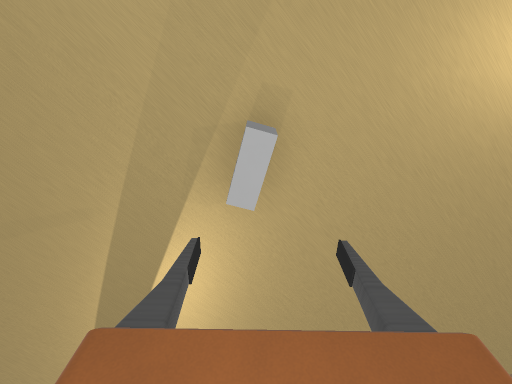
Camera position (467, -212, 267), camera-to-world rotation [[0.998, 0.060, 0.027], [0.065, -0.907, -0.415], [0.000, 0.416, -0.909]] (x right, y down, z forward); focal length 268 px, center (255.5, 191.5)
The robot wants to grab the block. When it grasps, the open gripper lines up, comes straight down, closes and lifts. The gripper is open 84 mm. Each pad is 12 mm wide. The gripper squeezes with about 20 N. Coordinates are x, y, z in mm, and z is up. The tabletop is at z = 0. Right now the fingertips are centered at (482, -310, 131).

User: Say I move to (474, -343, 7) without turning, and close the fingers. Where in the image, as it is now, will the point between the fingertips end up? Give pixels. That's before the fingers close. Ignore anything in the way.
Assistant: (253, 202)

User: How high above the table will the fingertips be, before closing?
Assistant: 7 mm

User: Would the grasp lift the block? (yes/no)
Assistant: no
